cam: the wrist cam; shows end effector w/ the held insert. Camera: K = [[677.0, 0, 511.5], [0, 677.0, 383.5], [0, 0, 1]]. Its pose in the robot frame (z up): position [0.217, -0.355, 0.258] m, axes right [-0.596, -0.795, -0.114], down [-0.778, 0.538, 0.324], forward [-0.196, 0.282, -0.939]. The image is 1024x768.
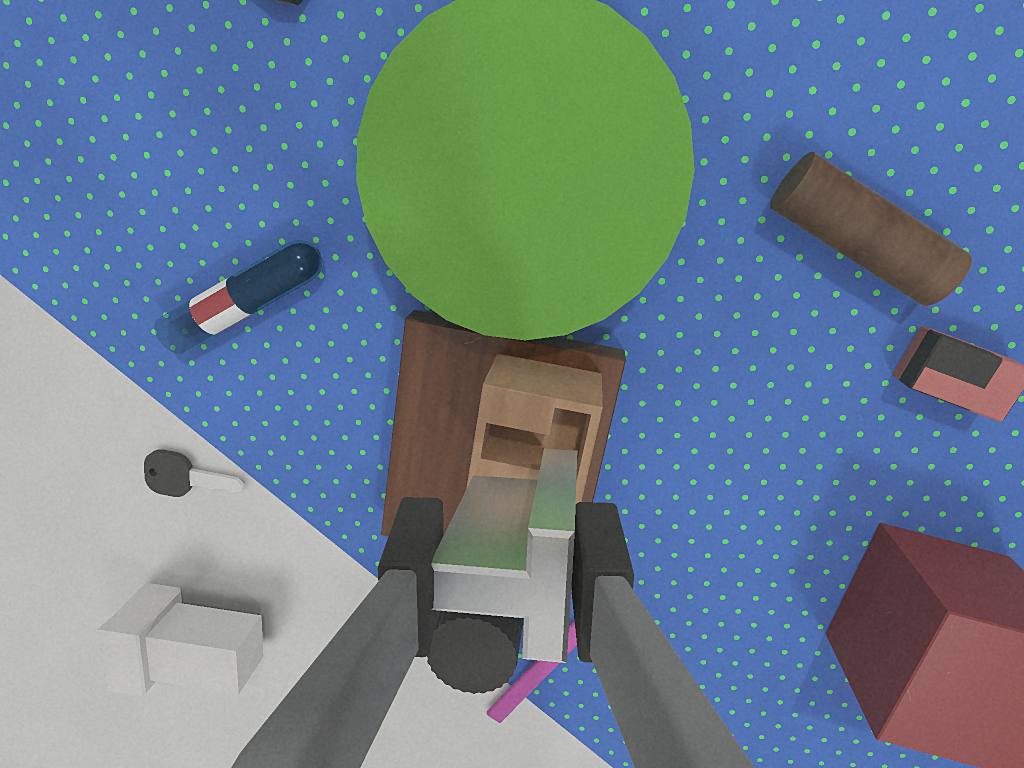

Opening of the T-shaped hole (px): [532, 450]
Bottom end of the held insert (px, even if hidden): [523, 495]
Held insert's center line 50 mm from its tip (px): [505, 568]
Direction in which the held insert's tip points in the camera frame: [0.10, -0.19, 0.98]
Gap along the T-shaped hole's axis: 20.6 mm
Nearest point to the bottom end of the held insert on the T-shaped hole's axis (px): [526, 478]
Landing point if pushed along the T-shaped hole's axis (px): [529, 465]

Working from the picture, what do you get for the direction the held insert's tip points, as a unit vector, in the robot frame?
[-0.10, 0.09, -0.99]

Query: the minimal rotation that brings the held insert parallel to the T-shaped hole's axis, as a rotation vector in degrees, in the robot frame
[-5, -6, 0]

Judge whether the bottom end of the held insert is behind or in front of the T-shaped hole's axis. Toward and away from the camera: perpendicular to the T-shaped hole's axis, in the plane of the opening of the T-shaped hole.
Behind

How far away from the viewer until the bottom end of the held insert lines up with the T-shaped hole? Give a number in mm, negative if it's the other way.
-5.8

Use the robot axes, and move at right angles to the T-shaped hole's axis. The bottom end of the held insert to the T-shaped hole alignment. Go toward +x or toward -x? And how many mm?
+x, 4.2 mm

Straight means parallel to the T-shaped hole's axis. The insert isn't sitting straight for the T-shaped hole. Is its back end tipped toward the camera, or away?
Toward

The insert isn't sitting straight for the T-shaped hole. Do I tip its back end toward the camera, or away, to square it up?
Away

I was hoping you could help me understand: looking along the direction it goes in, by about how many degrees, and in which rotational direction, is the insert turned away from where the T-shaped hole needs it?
8° counterclockwise

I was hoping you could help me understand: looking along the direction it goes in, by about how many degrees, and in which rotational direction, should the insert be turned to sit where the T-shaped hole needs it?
8° clockwise
